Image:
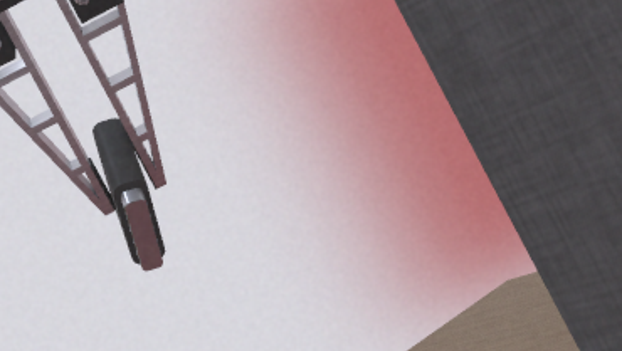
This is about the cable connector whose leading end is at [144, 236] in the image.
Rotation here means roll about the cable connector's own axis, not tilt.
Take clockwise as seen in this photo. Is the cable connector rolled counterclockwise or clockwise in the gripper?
clockwise
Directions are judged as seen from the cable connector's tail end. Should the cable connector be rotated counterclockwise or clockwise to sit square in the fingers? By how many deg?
11° clockwise
